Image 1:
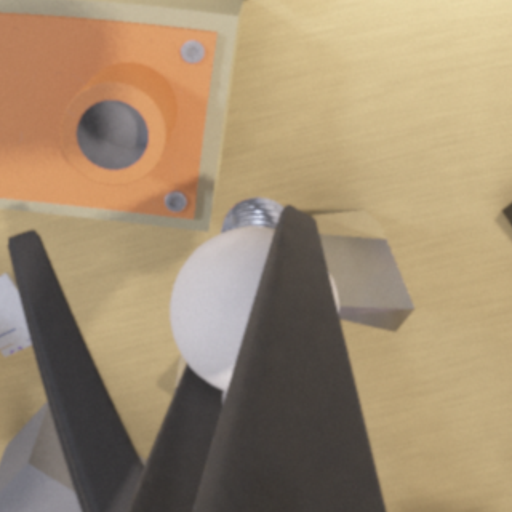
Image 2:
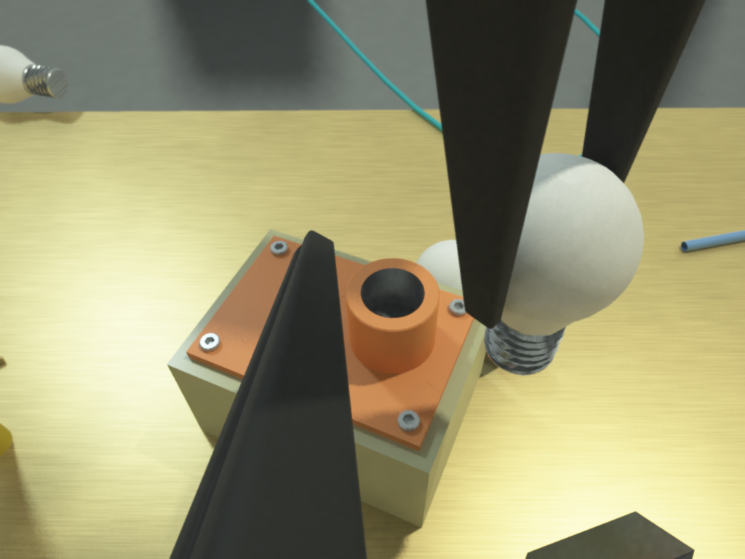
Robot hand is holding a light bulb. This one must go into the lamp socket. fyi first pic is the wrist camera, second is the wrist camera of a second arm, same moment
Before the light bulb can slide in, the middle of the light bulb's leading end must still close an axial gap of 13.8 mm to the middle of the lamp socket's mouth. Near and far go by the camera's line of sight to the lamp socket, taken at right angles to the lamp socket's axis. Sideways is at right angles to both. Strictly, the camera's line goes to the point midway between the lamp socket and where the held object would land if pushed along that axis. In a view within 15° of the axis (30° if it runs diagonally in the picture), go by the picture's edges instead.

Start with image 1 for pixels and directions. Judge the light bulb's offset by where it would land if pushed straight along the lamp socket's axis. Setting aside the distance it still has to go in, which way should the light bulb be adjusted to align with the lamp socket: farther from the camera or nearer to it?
Nearer
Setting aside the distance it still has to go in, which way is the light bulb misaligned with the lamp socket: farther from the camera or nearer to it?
Farther
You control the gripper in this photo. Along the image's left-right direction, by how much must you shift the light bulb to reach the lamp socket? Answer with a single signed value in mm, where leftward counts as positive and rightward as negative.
+39.8 mm
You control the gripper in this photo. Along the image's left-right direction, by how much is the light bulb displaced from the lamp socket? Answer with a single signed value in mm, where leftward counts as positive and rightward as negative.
-39.8 mm
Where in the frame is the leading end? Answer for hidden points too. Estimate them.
[257, 228]
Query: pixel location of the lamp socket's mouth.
[112, 135]
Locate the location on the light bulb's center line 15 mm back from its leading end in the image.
[256, 258]
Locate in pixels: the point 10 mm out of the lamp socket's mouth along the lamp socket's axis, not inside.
[103, 149]
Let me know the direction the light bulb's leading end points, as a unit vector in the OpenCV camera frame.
[-0.06, -0.54, 0.84]
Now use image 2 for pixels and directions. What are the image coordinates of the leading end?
[518, 346]
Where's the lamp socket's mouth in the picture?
[392, 292]
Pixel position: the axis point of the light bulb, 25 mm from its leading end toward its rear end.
[539, 278]
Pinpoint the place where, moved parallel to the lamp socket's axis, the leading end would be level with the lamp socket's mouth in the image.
[509, 376]
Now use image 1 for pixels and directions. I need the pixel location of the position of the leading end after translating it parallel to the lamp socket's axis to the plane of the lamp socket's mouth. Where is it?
[258, 204]
